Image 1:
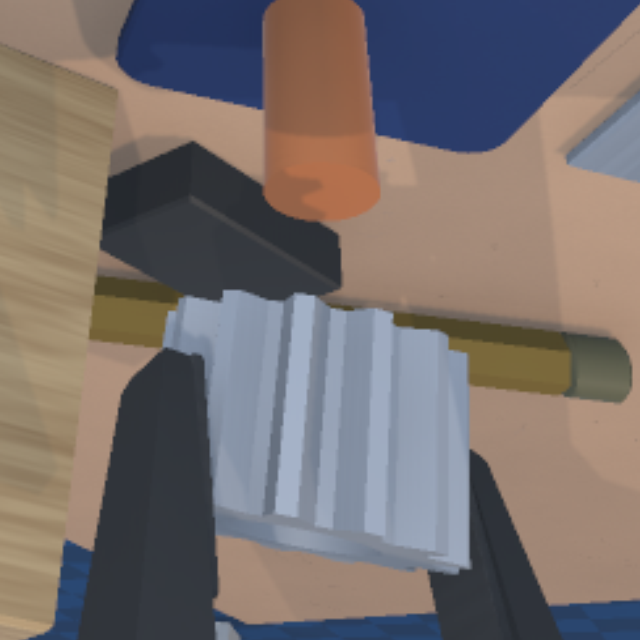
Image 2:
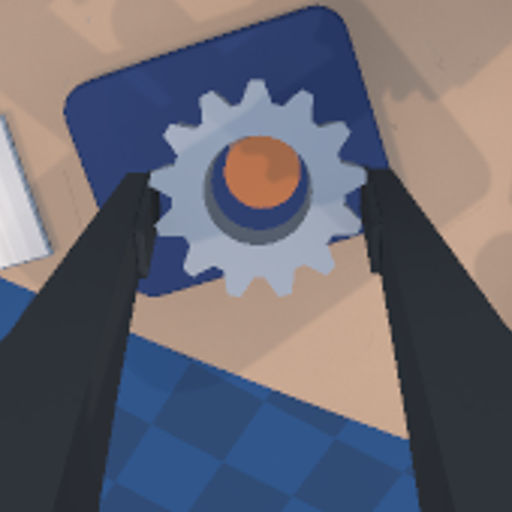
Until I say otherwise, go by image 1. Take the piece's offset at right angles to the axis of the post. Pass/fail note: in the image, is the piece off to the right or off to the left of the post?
Off to the left

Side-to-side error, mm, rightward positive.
-1.4 mm

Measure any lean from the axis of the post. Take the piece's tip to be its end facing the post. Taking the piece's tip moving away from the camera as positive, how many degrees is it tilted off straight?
-8°

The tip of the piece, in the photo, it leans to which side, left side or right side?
right

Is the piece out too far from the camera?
Yes
